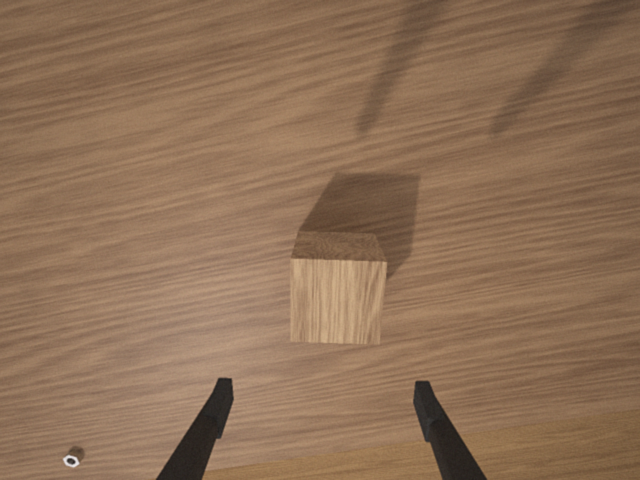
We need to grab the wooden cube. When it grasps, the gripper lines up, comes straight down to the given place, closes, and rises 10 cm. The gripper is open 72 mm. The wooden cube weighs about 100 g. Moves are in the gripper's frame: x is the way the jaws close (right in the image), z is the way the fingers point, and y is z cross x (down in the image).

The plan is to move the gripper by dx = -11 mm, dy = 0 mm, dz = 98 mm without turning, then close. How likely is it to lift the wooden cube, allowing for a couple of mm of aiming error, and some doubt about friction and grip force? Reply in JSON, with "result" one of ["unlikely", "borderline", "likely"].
{"result": "unlikely"}
